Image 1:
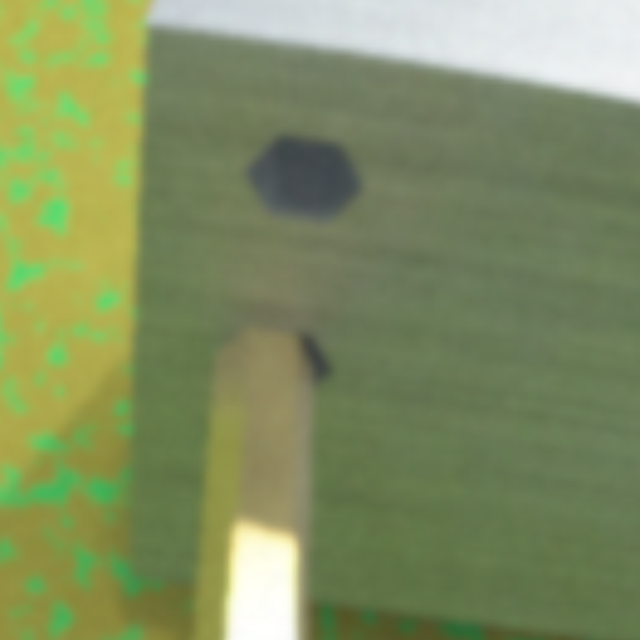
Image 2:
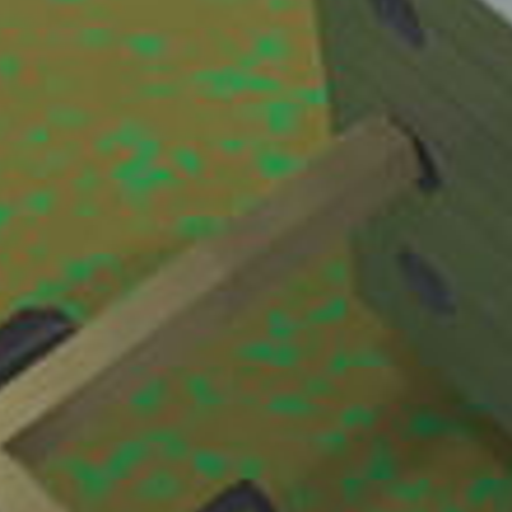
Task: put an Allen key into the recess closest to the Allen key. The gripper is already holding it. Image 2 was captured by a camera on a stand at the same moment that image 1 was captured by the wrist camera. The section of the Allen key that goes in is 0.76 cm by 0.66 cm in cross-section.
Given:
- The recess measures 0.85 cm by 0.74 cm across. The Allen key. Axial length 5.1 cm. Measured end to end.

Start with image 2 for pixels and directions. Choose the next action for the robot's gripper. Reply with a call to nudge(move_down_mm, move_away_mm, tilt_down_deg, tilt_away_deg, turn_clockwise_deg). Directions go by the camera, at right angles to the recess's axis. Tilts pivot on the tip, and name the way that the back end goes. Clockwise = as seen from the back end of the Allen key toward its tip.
nudge(1.4, 0.1, -1, 6, -8)
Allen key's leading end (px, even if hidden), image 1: (265,358)
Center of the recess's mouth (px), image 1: (279,363)
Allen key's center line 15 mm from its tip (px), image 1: (257,501)
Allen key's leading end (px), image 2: (396,144)
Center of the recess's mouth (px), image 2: (410,155)
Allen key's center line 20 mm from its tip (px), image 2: (224,273)
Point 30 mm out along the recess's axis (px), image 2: (133,355)
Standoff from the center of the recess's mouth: 0.5 mm
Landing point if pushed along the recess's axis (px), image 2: (400,141)
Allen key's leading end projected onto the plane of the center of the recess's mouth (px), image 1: (265,353)
